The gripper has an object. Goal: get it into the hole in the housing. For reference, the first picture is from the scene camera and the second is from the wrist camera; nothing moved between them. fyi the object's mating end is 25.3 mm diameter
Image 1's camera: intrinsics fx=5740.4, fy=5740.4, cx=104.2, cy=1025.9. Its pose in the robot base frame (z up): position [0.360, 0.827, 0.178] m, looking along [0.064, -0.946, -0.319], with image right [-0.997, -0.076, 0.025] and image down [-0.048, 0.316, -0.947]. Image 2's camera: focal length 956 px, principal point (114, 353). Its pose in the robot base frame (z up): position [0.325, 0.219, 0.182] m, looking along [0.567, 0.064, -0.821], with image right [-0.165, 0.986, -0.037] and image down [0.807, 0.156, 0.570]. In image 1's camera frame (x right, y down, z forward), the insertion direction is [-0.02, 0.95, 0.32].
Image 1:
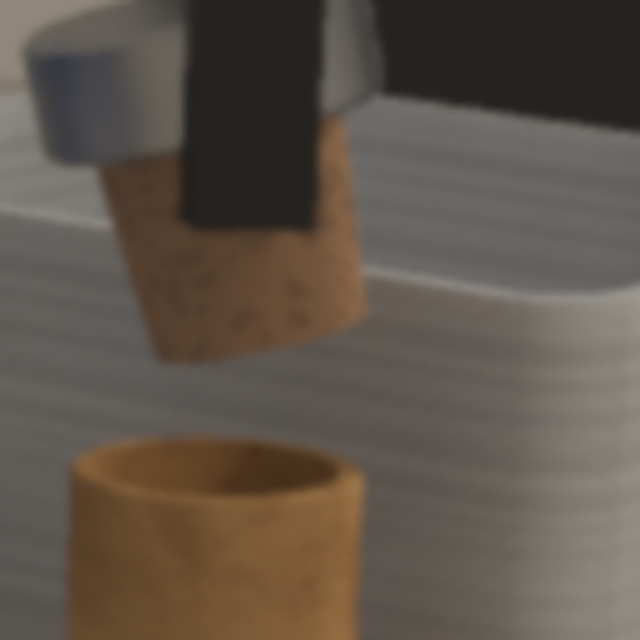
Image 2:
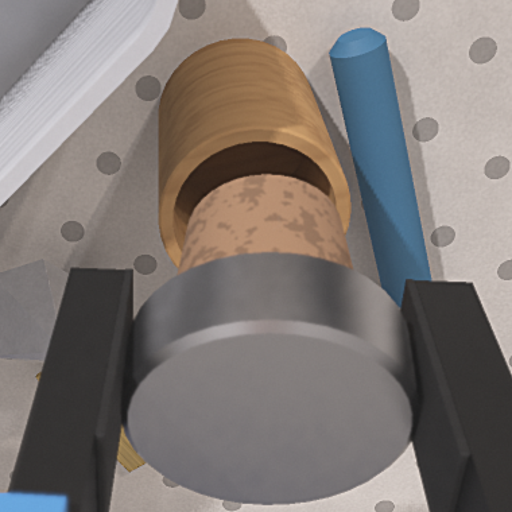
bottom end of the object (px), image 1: (260, 334)
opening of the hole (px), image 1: (216, 468)
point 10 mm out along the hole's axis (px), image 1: (219, 373)
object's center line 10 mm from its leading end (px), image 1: (240, 239)
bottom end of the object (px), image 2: (263, 236)
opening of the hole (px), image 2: (254, 218)
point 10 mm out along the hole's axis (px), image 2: (259, 248)
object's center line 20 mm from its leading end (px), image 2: (265, 338)
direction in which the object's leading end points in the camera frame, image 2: [0.09, -0.75, 0.66]
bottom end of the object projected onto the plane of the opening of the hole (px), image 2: (255, 194)
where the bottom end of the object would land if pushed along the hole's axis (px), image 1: (256, 468)

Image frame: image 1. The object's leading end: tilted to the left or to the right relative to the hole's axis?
right

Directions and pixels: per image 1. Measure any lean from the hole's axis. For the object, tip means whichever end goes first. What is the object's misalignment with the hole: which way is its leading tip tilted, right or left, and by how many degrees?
Right, 13.9 degrees

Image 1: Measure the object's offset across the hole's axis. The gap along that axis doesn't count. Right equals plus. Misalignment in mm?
4.1 mm

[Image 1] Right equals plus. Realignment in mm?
-4.1 mm

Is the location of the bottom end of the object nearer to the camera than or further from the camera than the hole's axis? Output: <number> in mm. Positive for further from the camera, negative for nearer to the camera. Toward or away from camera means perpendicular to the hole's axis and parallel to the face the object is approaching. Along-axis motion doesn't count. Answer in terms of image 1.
0.6

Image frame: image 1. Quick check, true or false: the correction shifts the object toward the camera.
True

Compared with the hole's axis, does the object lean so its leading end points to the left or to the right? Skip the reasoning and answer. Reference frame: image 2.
right

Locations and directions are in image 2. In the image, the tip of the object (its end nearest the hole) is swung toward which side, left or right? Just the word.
right
